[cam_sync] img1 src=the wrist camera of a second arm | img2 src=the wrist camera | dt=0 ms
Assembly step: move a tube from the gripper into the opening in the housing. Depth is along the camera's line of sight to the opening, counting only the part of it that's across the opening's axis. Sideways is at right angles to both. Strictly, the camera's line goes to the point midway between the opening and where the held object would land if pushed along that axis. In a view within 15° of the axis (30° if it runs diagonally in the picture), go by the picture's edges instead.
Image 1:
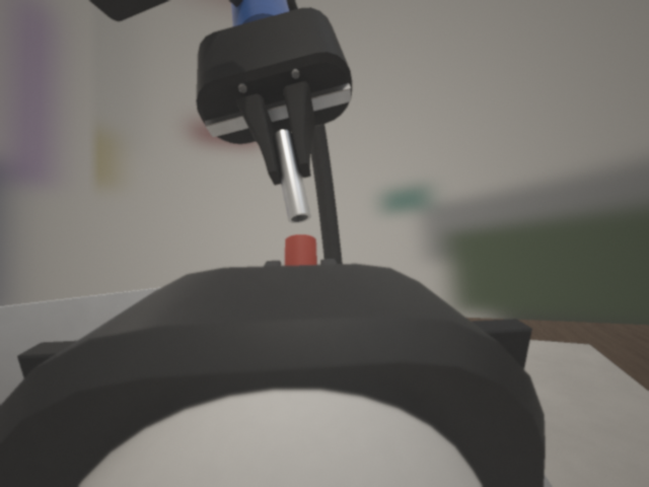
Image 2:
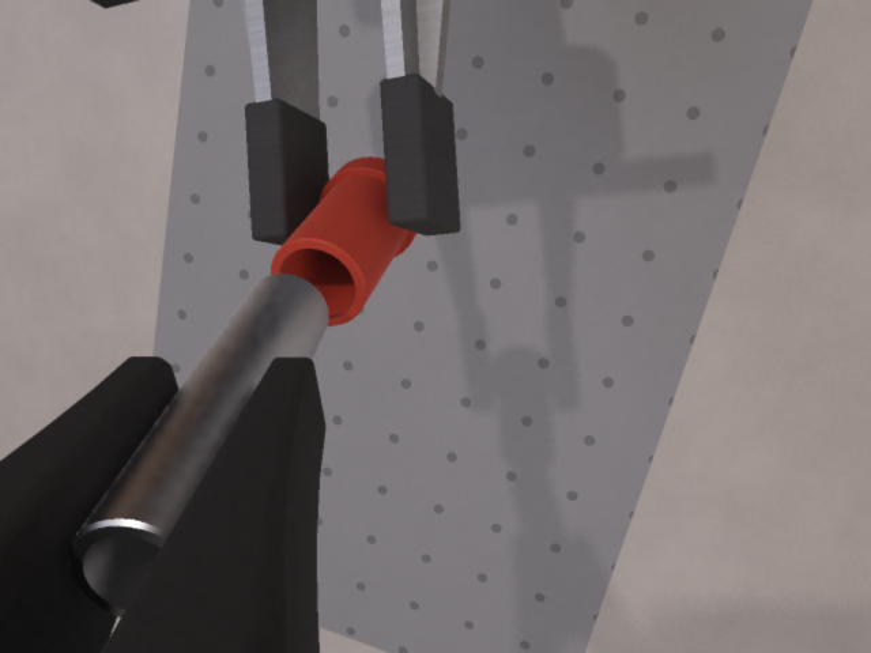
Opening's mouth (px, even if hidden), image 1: [300, 240]
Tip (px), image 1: [299, 218]
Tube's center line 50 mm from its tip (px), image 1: [284, 145]
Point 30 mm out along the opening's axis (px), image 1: [300, 193]
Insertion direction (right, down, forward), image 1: [0.05, 0.93, -0.36]
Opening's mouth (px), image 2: [317, 284]
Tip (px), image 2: [287, 312]
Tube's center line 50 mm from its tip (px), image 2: [161, 530]
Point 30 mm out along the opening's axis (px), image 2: [240, 389]
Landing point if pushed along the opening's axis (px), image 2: [315, 274]
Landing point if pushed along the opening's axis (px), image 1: [299, 238]
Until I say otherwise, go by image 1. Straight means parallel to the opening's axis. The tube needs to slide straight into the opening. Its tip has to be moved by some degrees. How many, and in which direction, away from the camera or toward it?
4 degrees, toward the camera.
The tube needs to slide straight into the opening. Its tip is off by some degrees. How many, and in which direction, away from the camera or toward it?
4 degrees, away from the camera.
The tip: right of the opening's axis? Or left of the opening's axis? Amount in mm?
0 mm
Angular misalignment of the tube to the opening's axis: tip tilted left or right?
Right
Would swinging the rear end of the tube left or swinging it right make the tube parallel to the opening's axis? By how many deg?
Right, 10°
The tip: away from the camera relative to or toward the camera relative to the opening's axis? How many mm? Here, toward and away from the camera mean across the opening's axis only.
Toward, 2 mm
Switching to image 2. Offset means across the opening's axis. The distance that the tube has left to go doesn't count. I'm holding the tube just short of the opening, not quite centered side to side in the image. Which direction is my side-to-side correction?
Rightward.
